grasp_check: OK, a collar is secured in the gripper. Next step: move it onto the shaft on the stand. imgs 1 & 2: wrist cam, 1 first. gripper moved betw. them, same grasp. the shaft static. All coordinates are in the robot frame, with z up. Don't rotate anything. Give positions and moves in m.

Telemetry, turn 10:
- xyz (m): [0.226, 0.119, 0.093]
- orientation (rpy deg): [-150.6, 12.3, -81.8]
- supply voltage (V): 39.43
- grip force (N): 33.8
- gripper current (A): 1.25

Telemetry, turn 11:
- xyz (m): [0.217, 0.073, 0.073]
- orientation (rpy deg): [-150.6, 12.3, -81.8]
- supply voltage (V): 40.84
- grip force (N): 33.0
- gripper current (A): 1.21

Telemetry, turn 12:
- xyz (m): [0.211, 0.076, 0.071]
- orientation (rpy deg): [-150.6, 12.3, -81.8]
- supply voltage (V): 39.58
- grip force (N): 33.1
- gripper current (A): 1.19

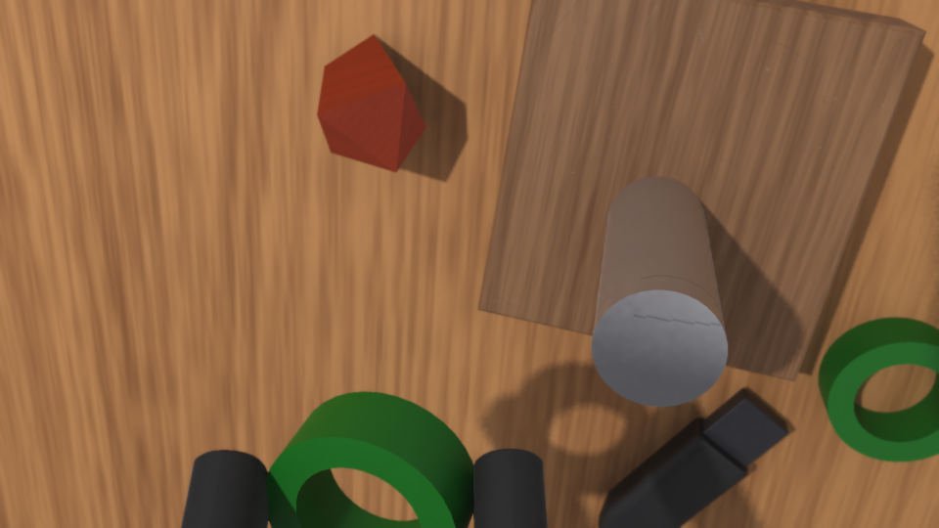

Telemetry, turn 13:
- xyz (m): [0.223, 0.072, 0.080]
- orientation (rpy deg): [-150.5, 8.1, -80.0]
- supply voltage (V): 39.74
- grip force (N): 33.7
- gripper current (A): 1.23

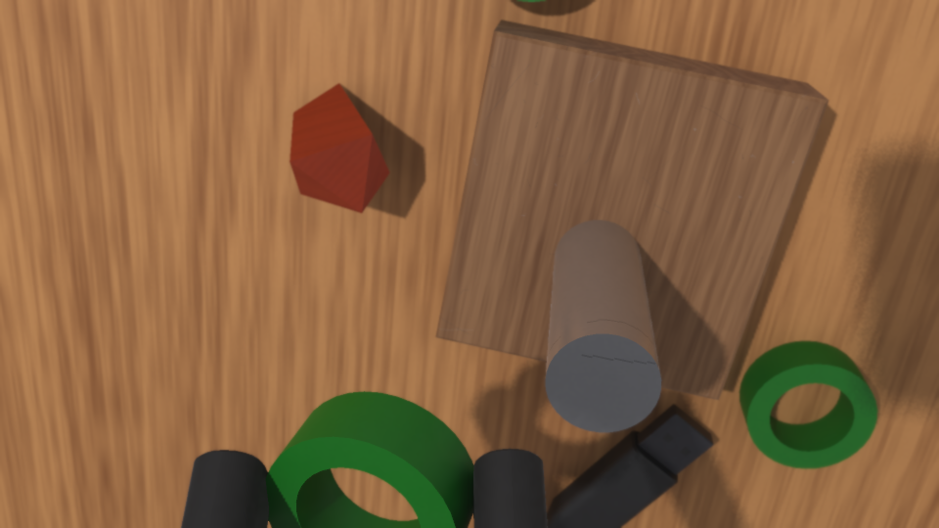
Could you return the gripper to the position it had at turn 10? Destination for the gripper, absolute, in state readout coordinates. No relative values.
[0.226, 0.119, 0.093]
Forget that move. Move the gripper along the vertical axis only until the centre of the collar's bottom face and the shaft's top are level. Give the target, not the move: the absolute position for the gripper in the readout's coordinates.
[0.223, 0.072, 0.067]
